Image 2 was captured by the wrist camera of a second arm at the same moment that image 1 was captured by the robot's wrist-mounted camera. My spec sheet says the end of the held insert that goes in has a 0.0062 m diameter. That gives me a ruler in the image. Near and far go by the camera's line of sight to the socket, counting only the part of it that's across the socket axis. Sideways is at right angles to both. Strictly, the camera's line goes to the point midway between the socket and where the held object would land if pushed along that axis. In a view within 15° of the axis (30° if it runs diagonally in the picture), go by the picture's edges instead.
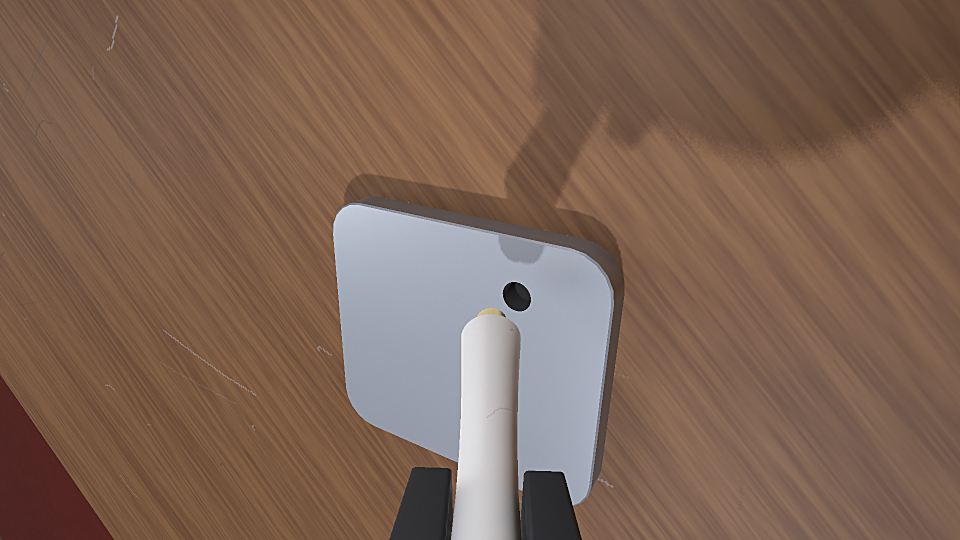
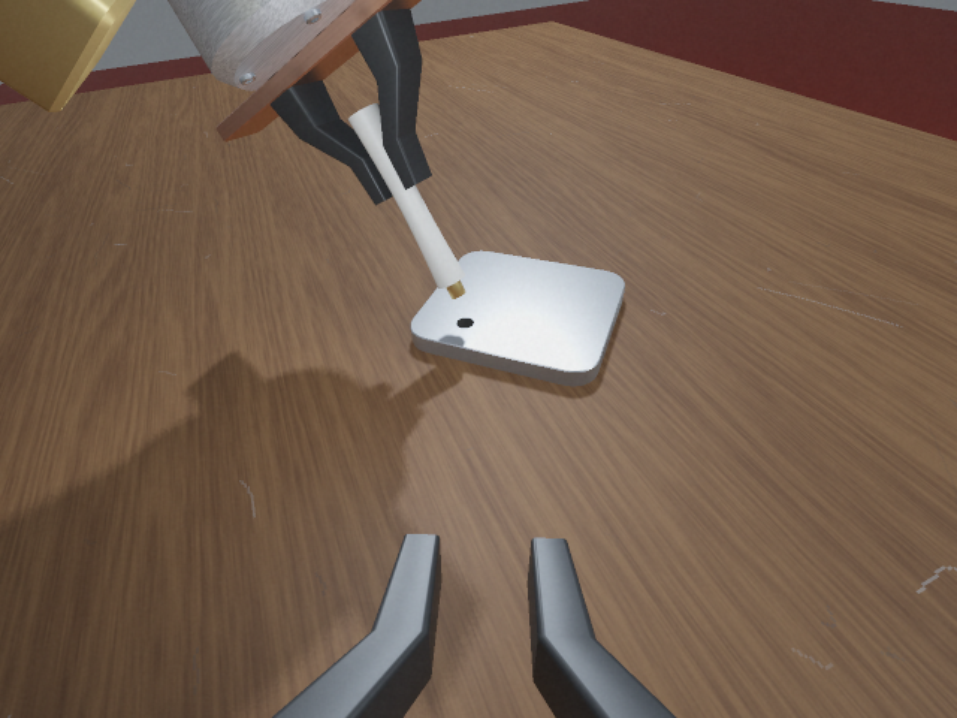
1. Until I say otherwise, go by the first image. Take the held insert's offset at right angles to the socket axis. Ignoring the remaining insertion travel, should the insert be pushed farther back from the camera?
Yes.
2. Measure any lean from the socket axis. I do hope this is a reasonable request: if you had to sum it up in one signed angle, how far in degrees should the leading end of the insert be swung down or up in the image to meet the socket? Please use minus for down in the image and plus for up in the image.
-26.4°
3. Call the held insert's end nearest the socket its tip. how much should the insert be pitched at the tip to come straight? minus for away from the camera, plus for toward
+14.6°
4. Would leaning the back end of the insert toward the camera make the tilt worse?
Yes
